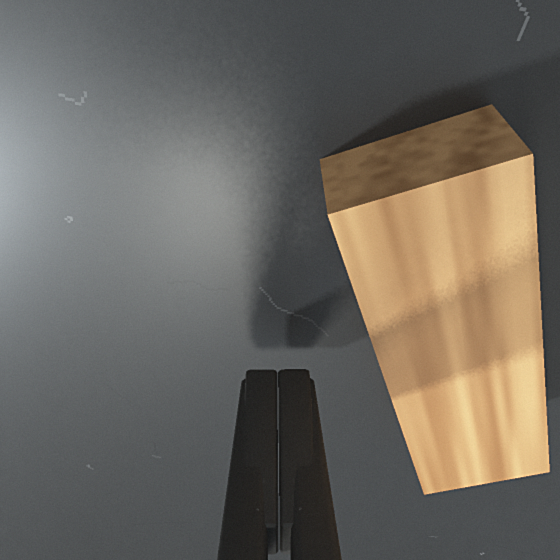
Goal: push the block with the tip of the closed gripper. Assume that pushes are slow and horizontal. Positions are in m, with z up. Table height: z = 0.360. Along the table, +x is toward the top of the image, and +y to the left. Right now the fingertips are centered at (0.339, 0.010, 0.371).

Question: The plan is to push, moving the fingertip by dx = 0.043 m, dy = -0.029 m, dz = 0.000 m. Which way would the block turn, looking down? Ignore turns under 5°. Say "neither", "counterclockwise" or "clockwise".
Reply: clockwise
